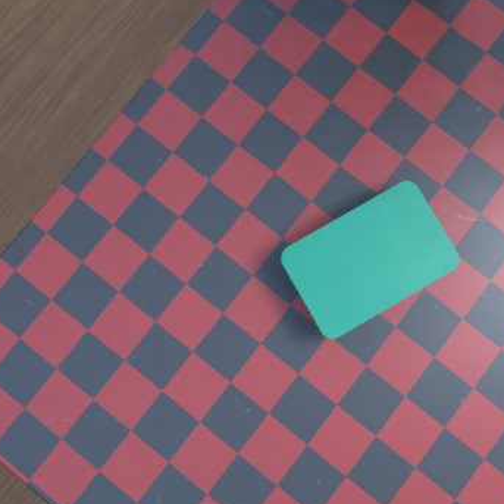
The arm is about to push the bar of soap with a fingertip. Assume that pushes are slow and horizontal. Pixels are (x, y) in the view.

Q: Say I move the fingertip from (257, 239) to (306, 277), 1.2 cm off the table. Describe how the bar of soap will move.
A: It slides, and turns counterclockwise by about 20° (seen from above).
